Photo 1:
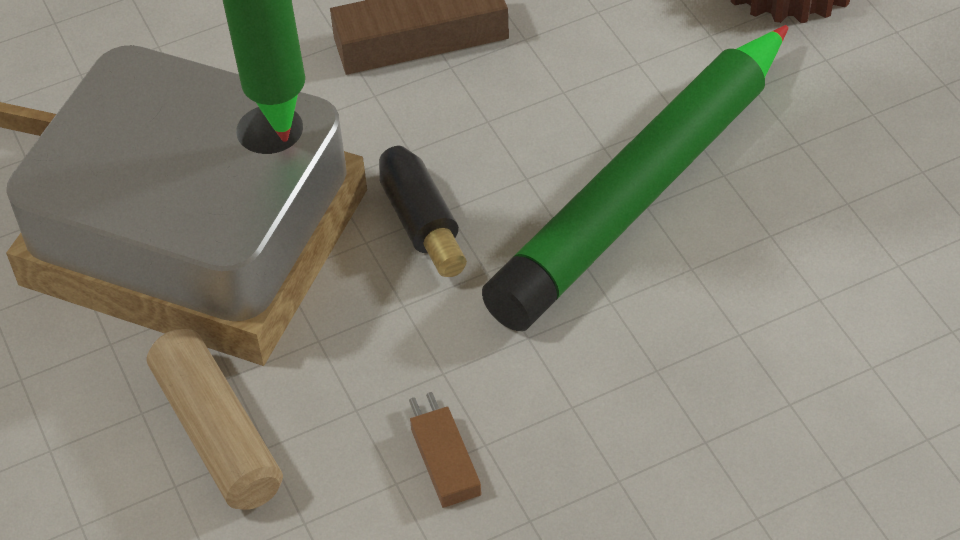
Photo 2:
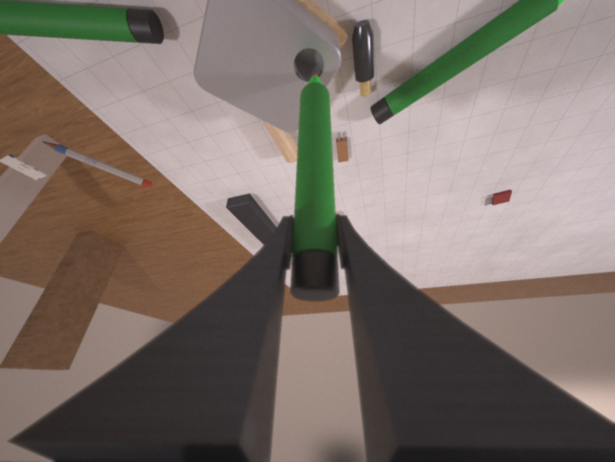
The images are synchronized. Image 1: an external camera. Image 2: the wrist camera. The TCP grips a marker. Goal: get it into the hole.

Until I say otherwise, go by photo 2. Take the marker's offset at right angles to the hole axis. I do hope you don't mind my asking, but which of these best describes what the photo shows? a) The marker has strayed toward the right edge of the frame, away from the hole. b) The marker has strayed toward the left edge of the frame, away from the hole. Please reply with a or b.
a

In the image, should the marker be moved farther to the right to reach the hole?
No

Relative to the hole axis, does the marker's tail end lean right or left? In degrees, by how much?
1° left

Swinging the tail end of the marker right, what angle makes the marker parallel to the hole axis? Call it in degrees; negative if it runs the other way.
1

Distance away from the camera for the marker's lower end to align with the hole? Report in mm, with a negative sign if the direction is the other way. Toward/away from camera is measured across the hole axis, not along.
-5.1

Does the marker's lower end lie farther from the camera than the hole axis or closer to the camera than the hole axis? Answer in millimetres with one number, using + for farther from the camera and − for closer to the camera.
5.1

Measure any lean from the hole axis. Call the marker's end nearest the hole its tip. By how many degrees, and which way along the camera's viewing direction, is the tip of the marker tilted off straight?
2° toward the camera

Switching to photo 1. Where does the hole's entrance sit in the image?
(269, 128)

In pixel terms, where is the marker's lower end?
(284, 139)

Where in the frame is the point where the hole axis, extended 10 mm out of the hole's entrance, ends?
(265, 104)

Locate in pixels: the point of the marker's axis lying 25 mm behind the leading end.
(273, 80)

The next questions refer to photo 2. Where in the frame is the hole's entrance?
(308, 65)

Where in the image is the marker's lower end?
(314, 74)

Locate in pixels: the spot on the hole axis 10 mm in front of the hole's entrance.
(308, 74)

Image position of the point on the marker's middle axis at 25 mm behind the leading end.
(314, 97)

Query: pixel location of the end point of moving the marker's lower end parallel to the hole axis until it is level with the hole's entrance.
(314, 74)

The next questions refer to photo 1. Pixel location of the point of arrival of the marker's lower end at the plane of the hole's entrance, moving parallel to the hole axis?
(284, 139)
